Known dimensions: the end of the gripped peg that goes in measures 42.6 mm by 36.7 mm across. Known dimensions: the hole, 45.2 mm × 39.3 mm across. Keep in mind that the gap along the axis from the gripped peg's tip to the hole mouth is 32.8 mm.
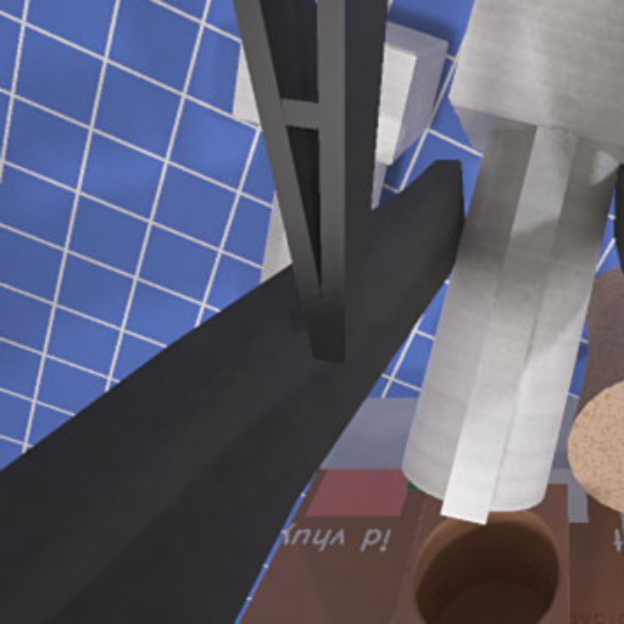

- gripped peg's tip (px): (474, 475)
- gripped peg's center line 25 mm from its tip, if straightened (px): (468, 394)

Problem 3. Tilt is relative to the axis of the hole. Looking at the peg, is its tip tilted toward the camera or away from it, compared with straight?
toward

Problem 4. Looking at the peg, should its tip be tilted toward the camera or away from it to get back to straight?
away

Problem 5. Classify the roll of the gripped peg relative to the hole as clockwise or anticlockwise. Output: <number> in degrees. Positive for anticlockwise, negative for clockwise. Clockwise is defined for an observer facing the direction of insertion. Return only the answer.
0.0
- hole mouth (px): (487, 567)

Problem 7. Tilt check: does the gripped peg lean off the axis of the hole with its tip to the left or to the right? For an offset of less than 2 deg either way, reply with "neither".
left

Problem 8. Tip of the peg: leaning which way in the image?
Left
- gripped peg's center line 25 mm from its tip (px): (498, 376)

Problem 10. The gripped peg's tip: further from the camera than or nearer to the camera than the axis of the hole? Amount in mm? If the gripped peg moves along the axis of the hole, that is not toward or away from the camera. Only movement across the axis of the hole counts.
0.4 mm further
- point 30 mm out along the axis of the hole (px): (482, 484)

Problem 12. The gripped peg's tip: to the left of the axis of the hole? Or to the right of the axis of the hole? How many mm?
1.8 mm left

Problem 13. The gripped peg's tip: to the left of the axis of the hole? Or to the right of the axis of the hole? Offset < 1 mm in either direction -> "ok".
left
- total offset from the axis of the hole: 1.8 mm
